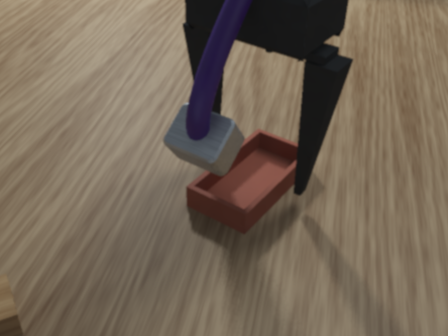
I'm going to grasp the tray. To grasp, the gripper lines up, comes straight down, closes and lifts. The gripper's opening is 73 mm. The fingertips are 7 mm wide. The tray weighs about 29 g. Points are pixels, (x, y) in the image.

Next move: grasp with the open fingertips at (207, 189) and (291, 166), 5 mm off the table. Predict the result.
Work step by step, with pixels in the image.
Way in: a finger hits the tray at (200, 174).
Answer: A finger hits the tray on the way in.
